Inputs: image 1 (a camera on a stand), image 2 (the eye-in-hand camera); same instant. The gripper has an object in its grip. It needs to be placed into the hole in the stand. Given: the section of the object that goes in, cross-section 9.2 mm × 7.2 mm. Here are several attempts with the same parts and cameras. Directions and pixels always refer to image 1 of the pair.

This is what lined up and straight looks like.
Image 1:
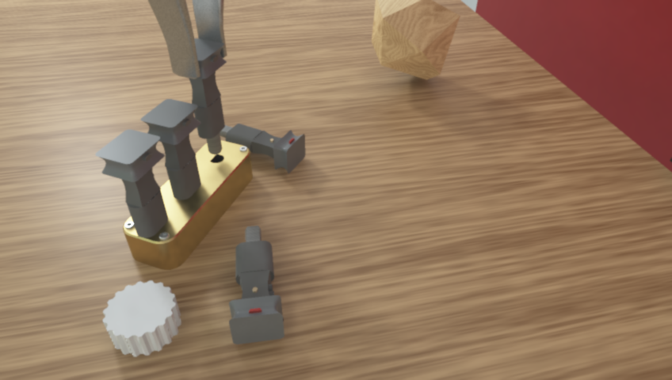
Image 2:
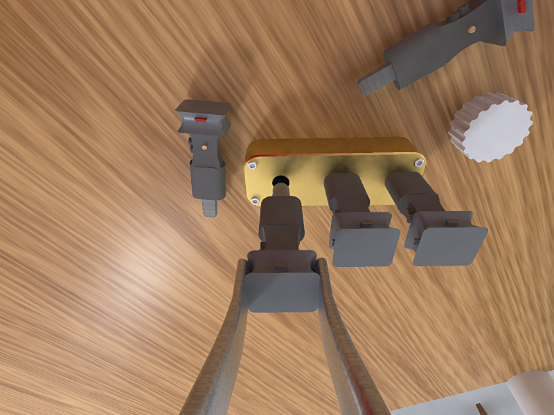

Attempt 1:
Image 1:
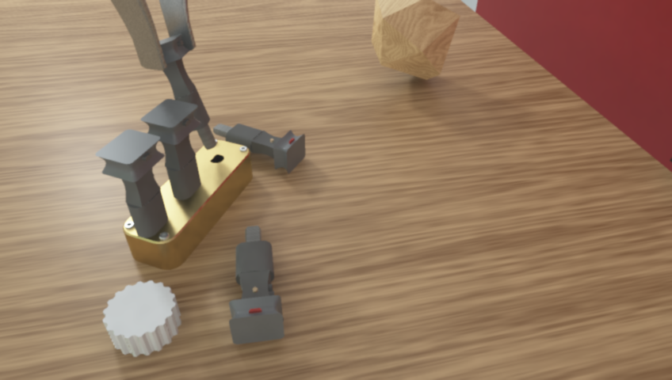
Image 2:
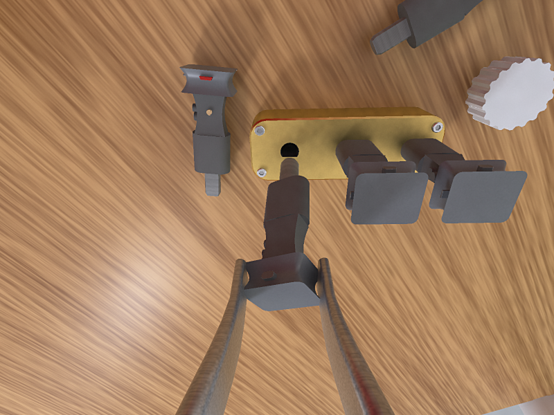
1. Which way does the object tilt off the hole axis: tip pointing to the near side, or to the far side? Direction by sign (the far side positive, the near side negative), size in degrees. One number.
-17
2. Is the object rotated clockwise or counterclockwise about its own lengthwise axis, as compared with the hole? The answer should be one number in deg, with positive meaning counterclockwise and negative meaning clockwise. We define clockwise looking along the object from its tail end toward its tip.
26
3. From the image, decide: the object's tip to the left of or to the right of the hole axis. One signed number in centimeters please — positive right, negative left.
-0.24
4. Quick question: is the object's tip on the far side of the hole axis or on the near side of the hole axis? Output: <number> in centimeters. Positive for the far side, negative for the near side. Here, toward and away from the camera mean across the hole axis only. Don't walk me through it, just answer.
0.19
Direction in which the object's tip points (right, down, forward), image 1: [0.30, 0.84, 0.45]
